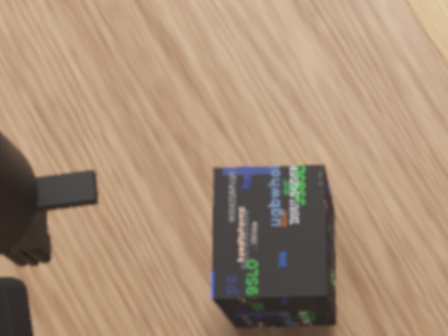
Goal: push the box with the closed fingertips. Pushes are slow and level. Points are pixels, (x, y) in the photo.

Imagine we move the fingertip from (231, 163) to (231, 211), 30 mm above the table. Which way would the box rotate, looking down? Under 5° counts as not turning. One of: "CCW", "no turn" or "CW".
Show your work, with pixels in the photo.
In the photo, it goes mostly down.
The center of mass is at (278, 250). Projected to the push's height, it's at (280, 255).
The push's line passes left of the center of mass.
Pushing down, left of the center of mass, turns it counterclockwise.
Answer: CCW
